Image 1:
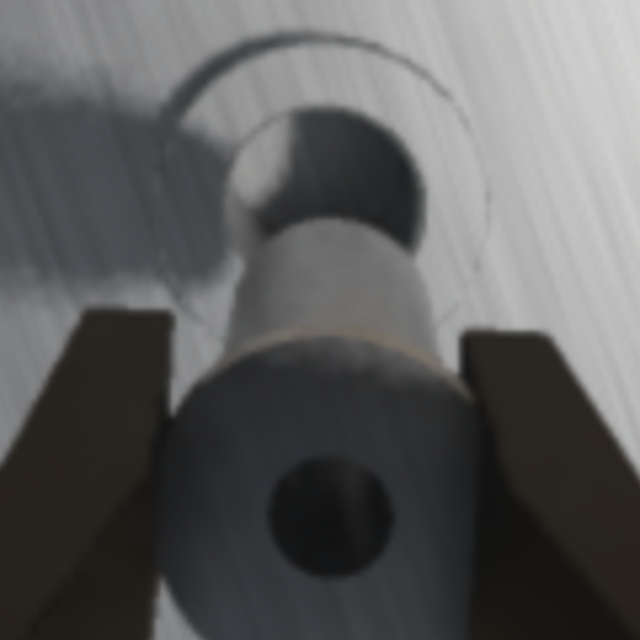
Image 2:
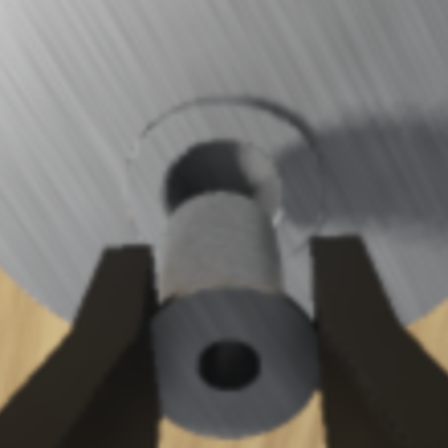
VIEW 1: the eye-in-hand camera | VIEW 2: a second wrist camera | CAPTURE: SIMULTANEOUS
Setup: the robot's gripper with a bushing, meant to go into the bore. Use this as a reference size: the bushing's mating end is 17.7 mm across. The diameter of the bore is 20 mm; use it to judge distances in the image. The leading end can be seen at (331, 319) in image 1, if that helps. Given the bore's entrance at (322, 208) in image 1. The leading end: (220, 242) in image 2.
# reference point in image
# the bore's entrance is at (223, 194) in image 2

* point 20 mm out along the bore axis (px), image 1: (331, 288)
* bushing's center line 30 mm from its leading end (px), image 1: (330, 515)
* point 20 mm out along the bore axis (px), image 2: (222, 256)
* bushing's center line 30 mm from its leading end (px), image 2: (229, 364)
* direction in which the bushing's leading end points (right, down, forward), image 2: [0.05, -0.41, 0.91]
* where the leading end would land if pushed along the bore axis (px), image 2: (221, 181)
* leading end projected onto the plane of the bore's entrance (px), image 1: (322, 234)
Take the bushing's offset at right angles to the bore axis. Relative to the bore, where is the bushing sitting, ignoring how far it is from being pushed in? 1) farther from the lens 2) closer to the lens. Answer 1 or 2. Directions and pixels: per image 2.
2
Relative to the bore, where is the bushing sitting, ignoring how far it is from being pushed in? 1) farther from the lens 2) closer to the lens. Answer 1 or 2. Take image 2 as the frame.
2
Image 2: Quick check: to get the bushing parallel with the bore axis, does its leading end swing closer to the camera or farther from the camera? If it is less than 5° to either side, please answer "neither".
neither
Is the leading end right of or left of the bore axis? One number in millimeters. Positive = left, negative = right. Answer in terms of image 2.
0
